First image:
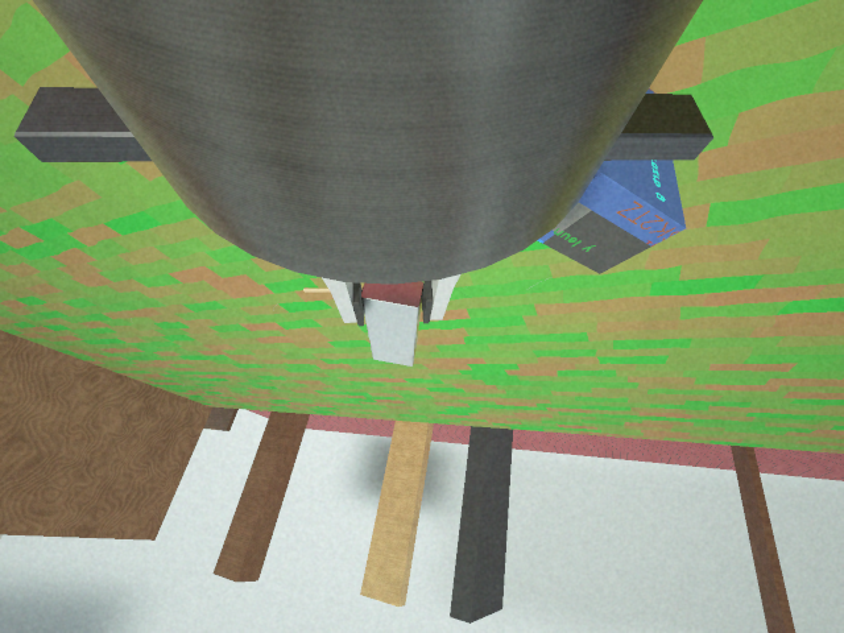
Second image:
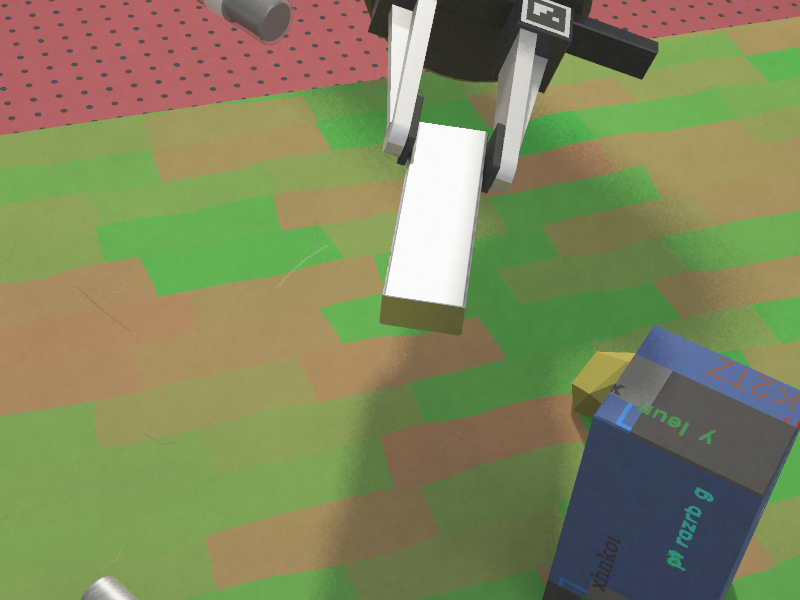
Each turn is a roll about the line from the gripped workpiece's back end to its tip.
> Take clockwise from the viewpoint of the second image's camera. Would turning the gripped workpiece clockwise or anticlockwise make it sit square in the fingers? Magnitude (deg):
Clockwise, 14°

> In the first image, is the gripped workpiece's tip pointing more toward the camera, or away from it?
Away

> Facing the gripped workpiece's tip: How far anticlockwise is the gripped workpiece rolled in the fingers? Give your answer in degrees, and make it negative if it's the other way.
14

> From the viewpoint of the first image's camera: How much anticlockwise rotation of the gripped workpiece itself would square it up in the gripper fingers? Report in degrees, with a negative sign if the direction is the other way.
14
